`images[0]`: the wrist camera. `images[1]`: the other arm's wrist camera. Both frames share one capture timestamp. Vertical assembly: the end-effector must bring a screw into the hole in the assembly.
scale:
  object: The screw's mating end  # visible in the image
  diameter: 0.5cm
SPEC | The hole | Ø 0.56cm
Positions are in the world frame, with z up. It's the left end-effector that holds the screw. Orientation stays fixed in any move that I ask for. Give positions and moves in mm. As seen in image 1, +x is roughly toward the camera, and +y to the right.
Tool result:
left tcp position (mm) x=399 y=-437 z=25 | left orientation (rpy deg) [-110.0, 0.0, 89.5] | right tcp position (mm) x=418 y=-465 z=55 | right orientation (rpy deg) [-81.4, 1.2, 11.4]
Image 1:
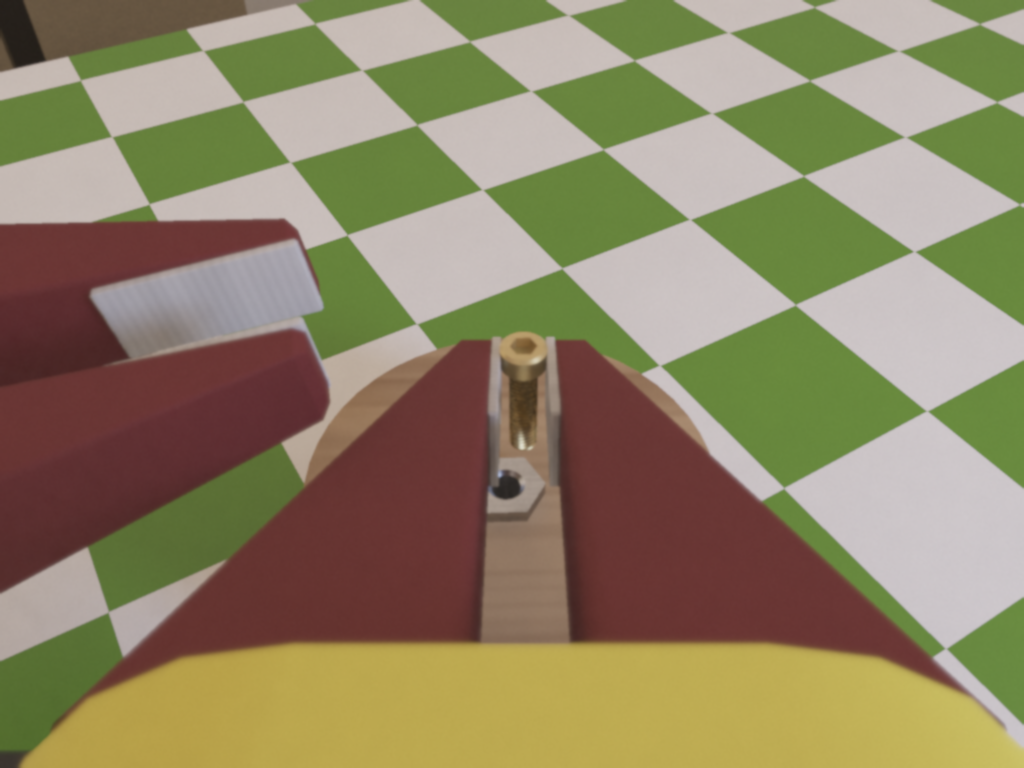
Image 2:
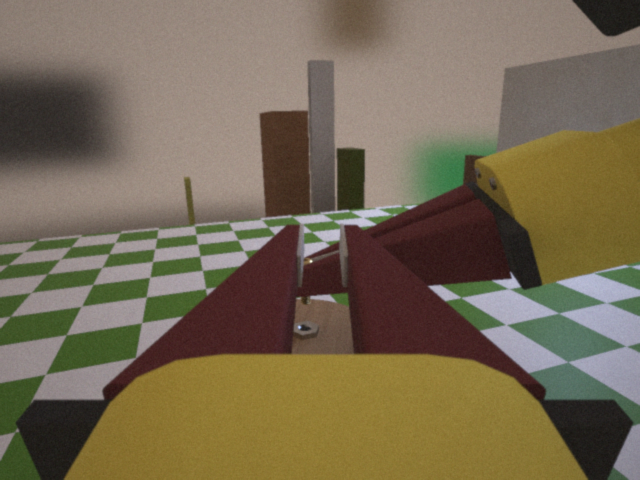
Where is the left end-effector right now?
x=399 y=-437 z=25
